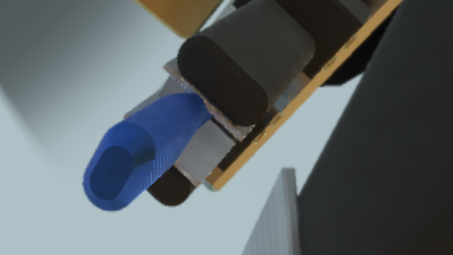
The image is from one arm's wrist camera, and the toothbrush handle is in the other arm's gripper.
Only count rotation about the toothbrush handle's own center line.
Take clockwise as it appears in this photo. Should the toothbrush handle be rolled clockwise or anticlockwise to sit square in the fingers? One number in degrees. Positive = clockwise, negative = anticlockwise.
10.4
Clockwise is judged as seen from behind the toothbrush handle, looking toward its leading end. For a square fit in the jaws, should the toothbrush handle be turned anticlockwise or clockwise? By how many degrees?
10.4 degrees anticlockwise
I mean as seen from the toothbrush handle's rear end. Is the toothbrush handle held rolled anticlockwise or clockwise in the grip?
clockwise
